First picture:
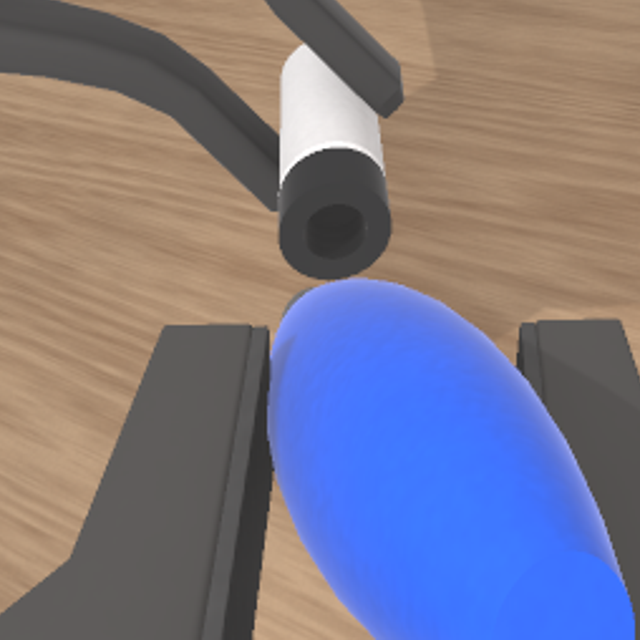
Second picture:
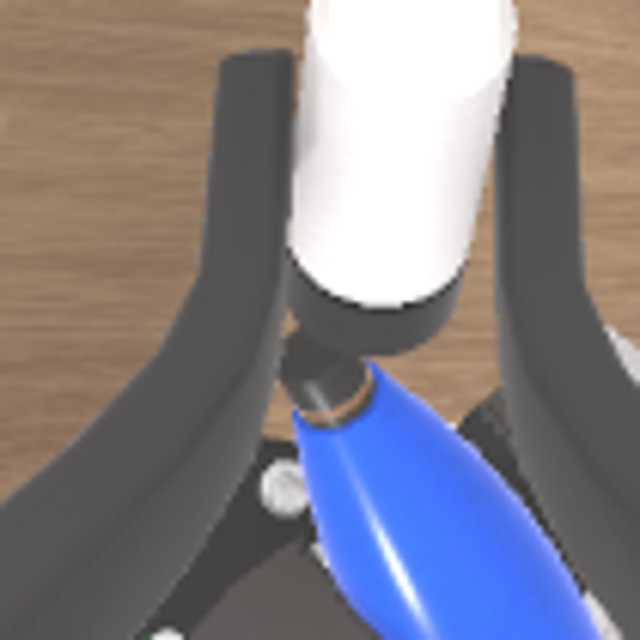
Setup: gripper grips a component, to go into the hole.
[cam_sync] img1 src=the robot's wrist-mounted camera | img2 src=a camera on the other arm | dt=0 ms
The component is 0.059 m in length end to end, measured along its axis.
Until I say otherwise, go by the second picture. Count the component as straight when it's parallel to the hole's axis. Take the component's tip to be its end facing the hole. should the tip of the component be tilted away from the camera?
no
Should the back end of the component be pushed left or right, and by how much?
Left, 29°
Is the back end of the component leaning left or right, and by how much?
Right, 29°
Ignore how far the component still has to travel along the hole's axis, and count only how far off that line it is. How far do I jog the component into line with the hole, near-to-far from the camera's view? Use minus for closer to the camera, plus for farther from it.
+0.8 mm
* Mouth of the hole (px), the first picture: (335, 231)
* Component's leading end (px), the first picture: (310, 320)
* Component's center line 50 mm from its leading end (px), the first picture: (492, 553)
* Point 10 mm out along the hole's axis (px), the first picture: (339, 306)
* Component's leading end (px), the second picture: (310, 350)
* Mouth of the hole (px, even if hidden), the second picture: (369, 278)
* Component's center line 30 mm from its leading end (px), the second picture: (471, 615)
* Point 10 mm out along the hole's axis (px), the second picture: (357, 352)
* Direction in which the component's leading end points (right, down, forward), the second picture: [-0.38, -0.72, -0.58]
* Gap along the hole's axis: 9.3 mm
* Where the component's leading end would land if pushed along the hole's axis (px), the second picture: (319, 282)
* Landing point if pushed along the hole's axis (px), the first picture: (309, 250)
